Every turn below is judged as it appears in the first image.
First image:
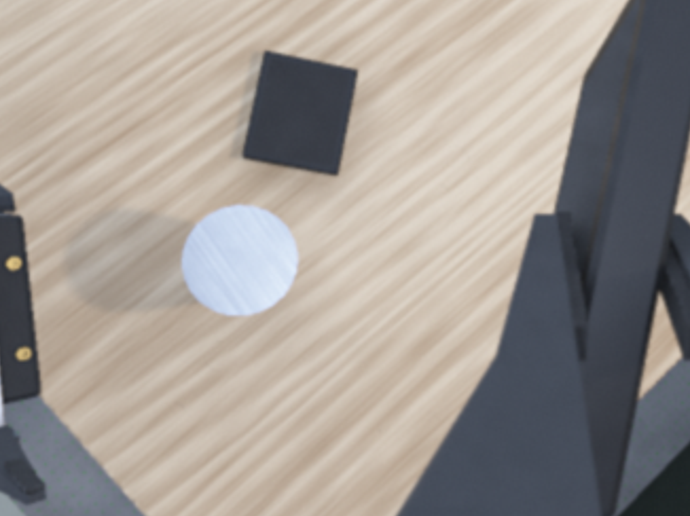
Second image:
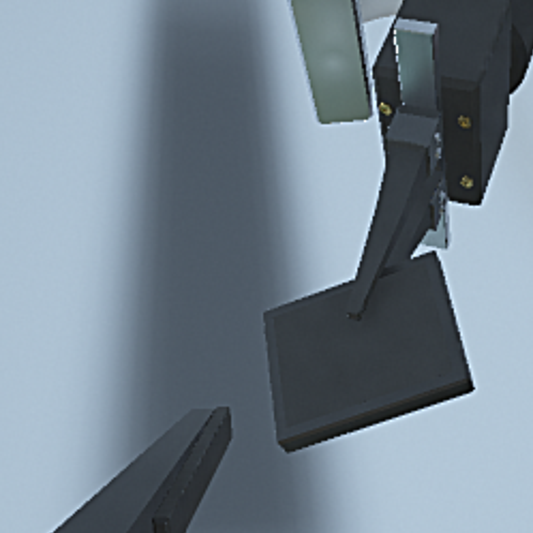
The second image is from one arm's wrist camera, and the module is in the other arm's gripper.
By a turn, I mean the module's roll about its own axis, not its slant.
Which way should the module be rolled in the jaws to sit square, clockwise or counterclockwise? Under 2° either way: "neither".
counterclockwise
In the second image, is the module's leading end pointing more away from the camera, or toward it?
toward
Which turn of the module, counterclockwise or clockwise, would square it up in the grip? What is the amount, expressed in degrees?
counterclockwise, 13°
